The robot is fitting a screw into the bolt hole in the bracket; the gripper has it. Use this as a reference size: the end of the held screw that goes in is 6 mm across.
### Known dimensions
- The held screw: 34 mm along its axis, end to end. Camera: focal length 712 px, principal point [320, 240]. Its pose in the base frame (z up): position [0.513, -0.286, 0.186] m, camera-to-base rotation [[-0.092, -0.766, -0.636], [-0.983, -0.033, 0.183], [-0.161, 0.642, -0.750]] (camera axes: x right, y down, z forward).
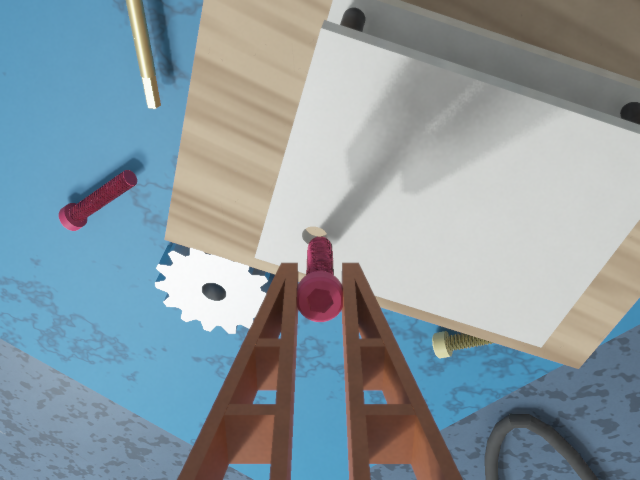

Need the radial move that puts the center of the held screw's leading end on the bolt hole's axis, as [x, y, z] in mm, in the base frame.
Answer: [1.5, 1.5, 0.0]
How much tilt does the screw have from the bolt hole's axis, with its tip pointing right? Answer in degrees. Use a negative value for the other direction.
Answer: -4
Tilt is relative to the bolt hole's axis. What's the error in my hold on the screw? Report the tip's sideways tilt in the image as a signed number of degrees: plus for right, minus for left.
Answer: -4°
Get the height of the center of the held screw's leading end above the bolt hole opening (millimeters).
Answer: 2.2 mm
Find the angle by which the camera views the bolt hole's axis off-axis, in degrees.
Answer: 41°
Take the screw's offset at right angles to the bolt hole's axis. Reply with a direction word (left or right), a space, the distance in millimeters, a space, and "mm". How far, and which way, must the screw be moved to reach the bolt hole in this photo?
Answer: left 1.8 mm
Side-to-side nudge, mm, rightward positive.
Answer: -1.8 mm
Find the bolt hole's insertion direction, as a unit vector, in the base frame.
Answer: [0.00, 0.00, -1.00]
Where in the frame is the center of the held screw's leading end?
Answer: [320, 247]
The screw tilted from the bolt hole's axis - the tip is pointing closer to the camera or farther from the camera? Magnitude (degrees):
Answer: farther, 25°
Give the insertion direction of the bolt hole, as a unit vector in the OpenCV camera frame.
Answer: [0.16, -0.64, 0.75]
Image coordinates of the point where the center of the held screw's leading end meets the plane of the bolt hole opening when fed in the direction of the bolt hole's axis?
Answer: [321, 241]
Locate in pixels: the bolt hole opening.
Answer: [314, 236]
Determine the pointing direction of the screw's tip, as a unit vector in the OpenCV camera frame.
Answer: [0.00, -0.29, 0.96]
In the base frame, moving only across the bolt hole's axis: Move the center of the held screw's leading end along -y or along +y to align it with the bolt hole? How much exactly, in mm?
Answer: +y, 1.5 mm
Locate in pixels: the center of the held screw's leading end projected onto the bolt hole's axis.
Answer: [313, 242]
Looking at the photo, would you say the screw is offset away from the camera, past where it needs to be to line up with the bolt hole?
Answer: Yes
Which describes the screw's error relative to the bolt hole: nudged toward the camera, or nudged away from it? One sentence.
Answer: It's nudged away from the camera.
